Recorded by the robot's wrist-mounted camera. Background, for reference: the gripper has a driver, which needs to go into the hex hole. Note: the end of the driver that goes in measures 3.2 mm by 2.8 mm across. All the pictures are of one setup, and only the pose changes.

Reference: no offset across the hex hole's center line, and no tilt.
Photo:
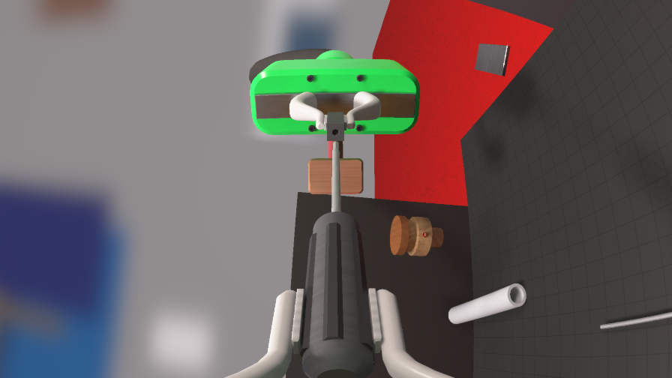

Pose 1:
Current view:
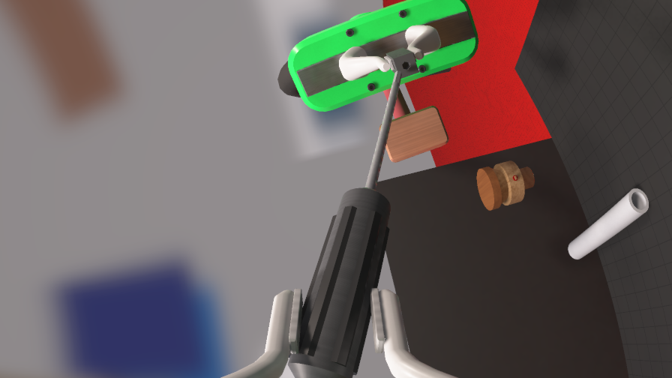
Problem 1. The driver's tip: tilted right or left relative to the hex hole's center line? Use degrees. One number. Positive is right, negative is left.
15
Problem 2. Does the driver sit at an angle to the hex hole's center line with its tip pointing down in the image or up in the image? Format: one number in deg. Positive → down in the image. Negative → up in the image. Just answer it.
-21
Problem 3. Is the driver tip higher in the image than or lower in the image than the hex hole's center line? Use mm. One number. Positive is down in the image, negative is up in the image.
3.3

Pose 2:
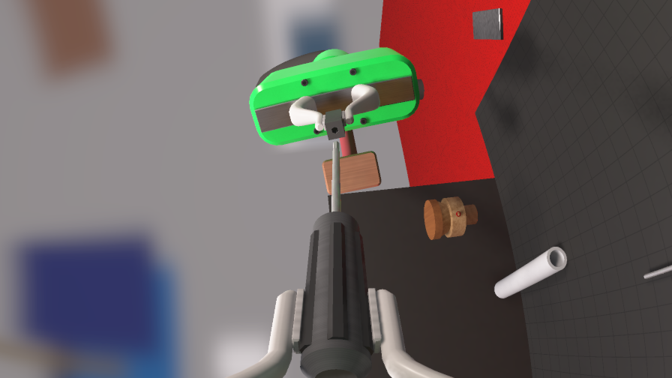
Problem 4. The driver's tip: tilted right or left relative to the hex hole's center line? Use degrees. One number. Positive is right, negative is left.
0
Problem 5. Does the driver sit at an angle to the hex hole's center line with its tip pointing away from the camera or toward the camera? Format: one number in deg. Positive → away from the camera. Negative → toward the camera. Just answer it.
0
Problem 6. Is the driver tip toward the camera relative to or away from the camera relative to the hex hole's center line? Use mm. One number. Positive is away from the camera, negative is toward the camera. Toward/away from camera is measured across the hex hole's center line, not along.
1.0
